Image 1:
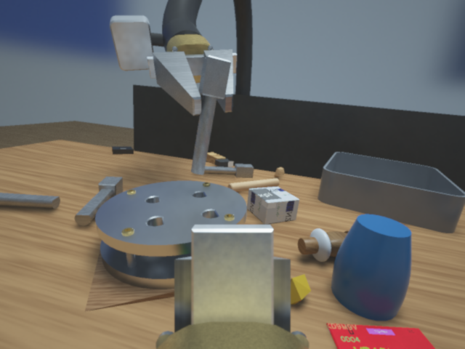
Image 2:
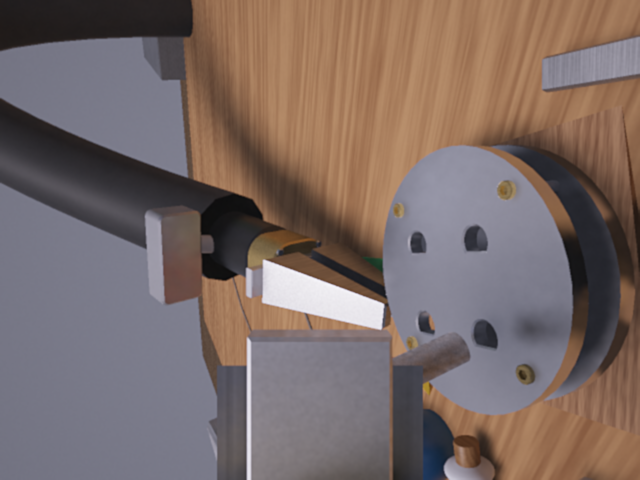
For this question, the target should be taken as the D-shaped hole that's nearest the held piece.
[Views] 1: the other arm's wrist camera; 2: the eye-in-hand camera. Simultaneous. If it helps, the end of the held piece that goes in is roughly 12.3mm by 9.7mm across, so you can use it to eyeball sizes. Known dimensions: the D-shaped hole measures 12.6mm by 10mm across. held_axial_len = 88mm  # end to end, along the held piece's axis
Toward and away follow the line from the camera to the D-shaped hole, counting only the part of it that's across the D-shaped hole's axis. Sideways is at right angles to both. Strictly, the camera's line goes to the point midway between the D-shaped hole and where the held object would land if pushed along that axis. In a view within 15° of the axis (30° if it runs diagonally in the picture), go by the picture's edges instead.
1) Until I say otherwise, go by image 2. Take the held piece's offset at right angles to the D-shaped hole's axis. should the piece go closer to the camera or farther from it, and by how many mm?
farther from the camera, 5.1 mm
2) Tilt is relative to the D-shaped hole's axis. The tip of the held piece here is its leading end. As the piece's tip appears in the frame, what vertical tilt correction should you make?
Tip tilted down
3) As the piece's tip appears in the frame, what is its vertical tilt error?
Tip tilted up
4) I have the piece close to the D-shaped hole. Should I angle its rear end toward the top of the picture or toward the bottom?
Top
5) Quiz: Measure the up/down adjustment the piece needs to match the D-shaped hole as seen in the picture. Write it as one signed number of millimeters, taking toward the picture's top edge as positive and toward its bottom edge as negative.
+1.7 mm
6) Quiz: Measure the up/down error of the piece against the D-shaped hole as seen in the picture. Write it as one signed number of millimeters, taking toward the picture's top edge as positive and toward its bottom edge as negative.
-1.7 mm
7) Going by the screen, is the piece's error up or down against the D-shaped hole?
The error is down on the screen.
